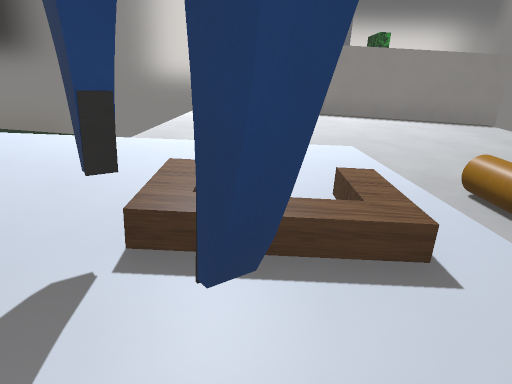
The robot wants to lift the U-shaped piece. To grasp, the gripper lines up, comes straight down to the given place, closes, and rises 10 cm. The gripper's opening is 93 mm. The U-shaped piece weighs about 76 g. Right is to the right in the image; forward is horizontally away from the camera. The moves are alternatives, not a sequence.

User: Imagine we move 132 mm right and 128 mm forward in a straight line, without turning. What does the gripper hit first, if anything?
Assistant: Nothing

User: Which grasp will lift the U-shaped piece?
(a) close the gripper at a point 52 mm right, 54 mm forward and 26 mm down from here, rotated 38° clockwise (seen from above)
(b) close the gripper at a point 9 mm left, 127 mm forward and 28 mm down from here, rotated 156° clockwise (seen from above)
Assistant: (a)

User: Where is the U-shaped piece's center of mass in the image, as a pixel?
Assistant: [276, 207]

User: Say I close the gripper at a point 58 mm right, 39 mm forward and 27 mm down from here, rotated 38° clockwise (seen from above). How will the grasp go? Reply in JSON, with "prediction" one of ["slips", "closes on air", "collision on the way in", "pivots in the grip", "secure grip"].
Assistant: {"prediction": "secure grip"}

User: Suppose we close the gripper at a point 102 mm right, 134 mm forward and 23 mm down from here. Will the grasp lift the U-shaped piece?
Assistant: No

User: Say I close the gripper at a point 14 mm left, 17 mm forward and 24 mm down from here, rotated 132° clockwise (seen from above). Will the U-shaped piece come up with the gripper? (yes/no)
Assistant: no

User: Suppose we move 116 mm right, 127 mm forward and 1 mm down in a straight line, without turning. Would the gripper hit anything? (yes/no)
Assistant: no

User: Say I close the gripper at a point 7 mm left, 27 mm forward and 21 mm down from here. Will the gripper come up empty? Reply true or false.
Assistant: true

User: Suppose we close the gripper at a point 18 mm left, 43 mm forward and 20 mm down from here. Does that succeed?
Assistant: No.

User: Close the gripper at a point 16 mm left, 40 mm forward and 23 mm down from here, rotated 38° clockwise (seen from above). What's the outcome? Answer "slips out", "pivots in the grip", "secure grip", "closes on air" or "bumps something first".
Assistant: bumps something first
